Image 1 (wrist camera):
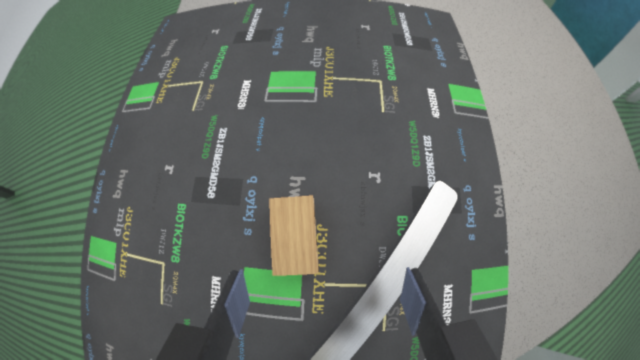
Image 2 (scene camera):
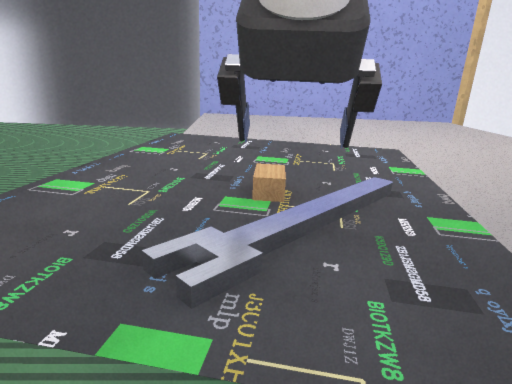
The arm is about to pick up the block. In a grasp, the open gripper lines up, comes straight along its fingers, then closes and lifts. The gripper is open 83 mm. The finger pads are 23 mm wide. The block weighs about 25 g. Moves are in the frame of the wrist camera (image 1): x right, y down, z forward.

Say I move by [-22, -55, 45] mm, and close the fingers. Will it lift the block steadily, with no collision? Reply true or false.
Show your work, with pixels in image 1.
Open fingertips: [231, 182] and [352, 180]
Their height above the table: 40 mm
Way in: clear.
Between the pads: nothing. They close 17 mm to the side of it.
Answer: false

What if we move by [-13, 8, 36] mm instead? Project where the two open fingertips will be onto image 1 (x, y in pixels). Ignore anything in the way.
[243, 275] and [367, 275]

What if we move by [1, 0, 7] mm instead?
[252, 281] and [400, 278]

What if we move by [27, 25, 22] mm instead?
[301, 310] and [427, 302]

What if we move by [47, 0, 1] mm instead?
[334, 287] and [473, 273]
